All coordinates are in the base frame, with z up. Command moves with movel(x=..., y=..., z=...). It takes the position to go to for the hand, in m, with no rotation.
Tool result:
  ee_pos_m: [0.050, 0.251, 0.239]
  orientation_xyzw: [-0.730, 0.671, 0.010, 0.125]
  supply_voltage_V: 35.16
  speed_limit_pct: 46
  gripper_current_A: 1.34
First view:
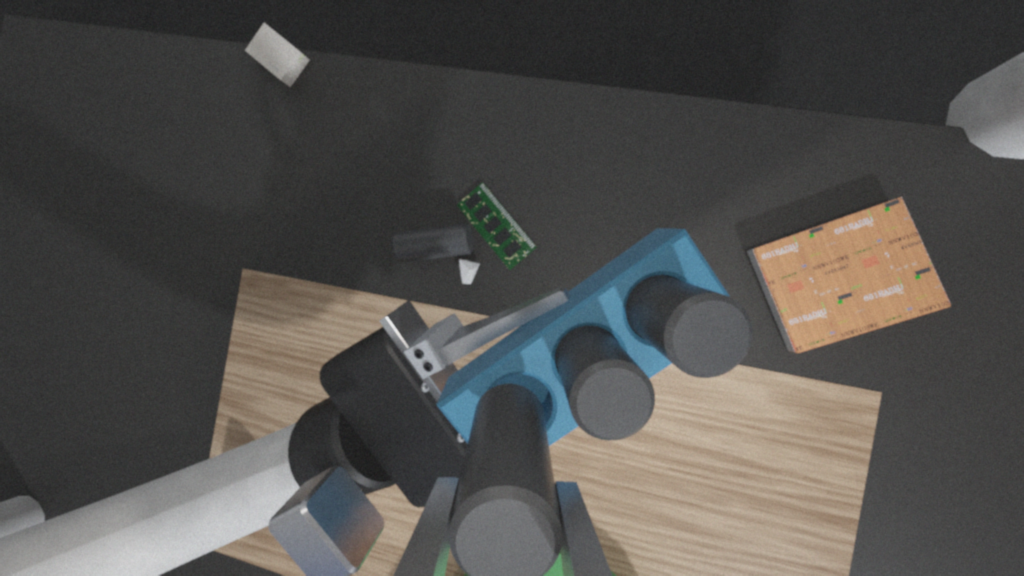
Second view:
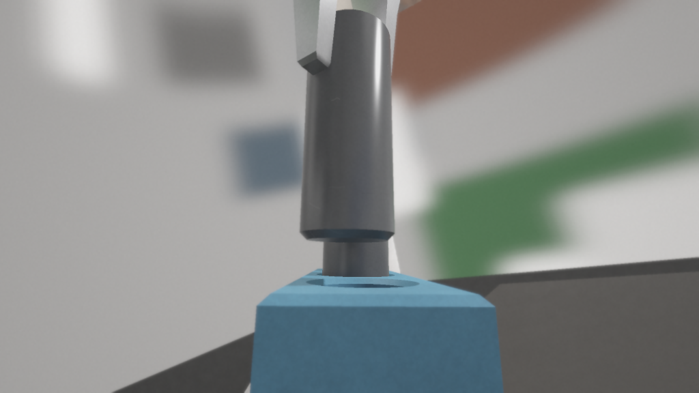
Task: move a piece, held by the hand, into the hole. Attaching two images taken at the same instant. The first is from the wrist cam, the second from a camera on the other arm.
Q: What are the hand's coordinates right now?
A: [0.050, 0.251, 0.239]

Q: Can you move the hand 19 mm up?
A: movel(x=0.050, y=0.251, z=0.258)
